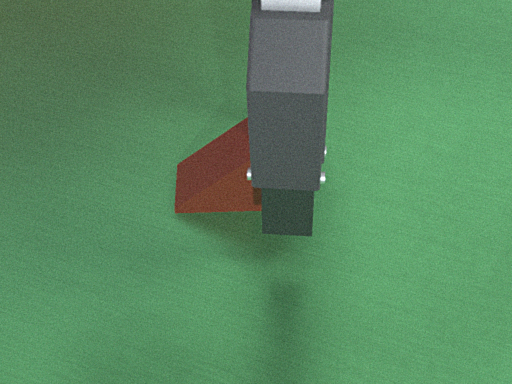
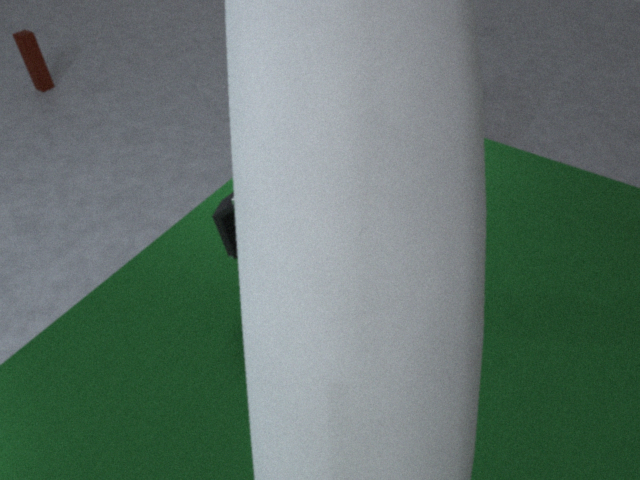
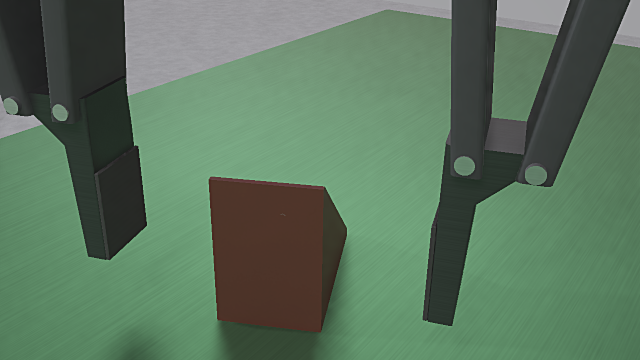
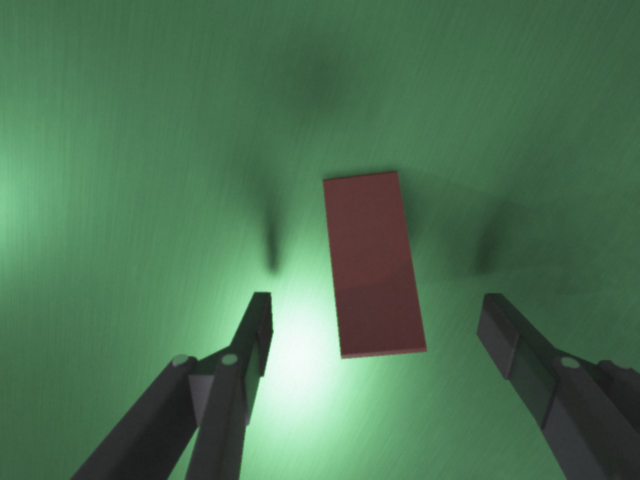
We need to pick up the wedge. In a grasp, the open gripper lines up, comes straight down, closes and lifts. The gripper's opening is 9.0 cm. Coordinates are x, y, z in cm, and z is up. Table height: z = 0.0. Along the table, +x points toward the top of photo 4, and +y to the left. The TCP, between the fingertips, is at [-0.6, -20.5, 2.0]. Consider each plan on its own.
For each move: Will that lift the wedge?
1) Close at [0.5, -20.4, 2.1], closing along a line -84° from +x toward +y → Yes.
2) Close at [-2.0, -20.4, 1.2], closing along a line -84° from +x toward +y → No.
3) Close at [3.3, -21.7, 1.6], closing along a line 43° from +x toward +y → No.
